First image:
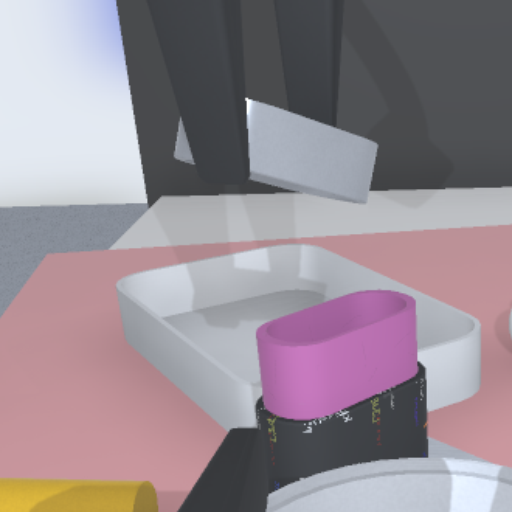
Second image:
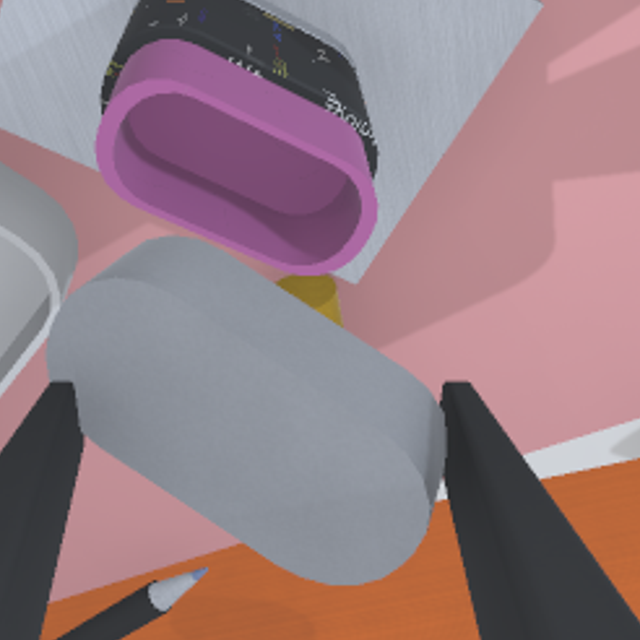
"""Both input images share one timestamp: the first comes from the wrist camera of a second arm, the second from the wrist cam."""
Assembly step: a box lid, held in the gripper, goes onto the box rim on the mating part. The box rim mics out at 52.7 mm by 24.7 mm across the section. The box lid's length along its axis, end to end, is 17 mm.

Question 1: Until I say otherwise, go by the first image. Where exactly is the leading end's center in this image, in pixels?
(275, 182)
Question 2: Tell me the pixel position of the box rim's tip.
(338, 315)
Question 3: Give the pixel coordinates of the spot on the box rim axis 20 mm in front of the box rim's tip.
(334, 248)
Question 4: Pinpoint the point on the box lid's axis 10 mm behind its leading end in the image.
(282, 145)
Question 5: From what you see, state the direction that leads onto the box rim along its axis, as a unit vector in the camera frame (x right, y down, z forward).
[0.02, 0.89, 0.45]
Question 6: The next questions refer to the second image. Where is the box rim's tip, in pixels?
(240, 185)
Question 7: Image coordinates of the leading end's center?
(269, 381)
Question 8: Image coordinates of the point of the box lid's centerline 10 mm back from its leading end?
(245, 415)
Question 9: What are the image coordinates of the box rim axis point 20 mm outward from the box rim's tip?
(237, 240)
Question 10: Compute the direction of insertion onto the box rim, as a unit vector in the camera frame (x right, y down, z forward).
[0.00, -0.62, 0.78]
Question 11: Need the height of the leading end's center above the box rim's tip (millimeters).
39.1
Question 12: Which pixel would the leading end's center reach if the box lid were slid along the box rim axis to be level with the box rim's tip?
(267, 252)
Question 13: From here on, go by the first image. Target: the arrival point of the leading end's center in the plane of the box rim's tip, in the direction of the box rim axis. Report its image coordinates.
(288, 318)
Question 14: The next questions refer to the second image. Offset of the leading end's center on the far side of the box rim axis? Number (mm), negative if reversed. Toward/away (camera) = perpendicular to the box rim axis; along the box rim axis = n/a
13.6
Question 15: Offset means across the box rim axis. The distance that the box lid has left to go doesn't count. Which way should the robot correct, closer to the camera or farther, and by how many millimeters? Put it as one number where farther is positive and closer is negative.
-13.6 mm
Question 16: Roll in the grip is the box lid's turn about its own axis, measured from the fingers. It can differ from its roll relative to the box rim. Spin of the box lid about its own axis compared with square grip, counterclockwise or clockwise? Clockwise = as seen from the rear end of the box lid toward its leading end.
Clockwise
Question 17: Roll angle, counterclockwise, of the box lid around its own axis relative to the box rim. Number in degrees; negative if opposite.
1
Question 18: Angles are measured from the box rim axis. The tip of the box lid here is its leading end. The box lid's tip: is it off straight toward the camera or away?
Away, by 8°.
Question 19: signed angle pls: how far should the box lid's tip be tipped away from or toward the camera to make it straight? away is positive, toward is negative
-8°
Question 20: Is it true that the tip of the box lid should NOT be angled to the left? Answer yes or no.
no
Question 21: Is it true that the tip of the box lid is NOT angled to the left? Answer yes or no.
yes
